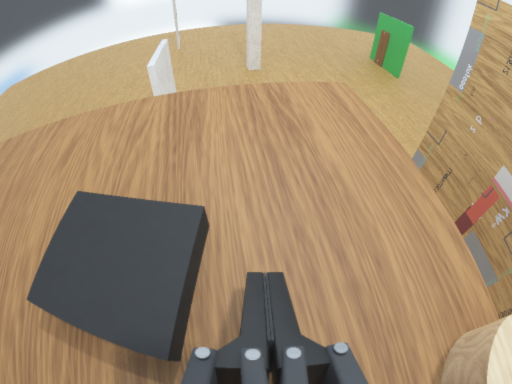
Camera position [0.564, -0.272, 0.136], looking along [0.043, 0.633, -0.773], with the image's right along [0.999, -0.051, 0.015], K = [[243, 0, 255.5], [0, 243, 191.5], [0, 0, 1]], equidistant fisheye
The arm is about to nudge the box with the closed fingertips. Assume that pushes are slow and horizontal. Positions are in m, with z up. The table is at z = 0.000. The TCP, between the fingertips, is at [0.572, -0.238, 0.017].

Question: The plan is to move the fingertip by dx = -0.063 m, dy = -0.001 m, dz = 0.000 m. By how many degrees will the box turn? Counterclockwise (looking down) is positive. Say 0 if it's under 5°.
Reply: -7
